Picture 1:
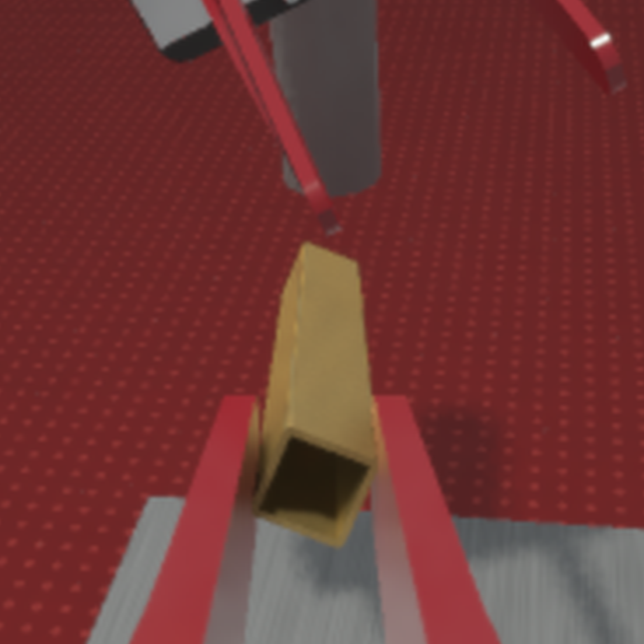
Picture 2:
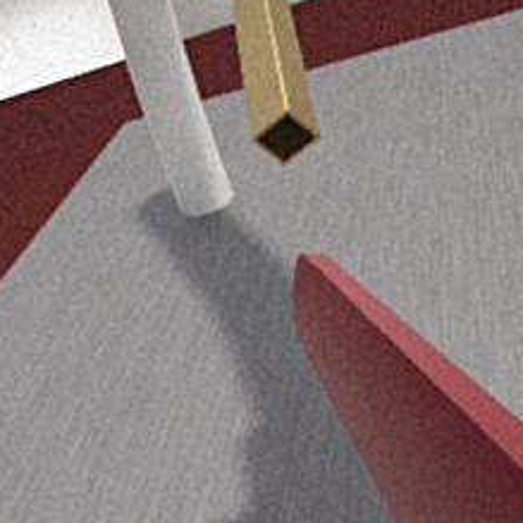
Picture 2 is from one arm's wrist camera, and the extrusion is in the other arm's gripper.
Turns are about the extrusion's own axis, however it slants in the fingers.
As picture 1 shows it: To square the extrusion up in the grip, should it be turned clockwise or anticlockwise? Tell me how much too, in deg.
anticlockwise, 22°
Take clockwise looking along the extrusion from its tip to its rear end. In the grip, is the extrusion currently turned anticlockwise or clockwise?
anticlockwise
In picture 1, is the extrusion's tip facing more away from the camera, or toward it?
away
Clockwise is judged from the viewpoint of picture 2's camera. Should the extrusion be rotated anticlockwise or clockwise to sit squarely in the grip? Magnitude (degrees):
clockwise, 22°
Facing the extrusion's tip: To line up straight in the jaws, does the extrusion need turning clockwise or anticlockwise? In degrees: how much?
clockwise, 22°
